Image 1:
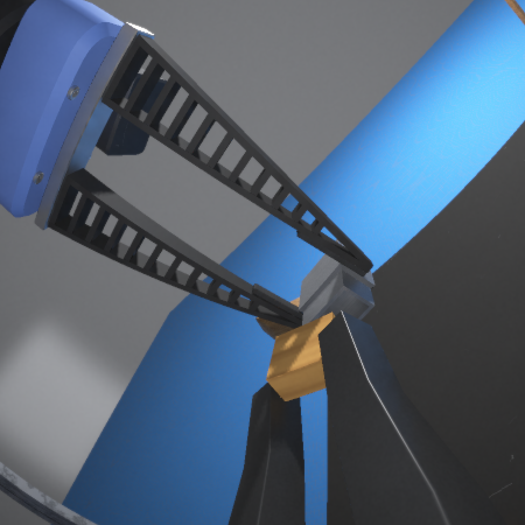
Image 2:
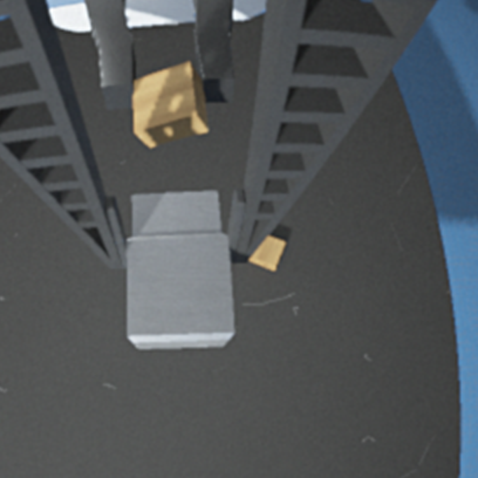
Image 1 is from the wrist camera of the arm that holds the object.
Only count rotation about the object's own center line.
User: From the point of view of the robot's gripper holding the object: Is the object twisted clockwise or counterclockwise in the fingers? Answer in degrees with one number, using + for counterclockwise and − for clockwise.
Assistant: -23
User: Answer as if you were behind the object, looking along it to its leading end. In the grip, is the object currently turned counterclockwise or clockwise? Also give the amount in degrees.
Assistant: clockwise, 23 degrees
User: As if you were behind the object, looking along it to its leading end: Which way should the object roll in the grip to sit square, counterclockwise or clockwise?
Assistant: counterclockwise
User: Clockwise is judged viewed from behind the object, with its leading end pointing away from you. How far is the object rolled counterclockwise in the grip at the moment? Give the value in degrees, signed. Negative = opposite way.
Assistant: -23
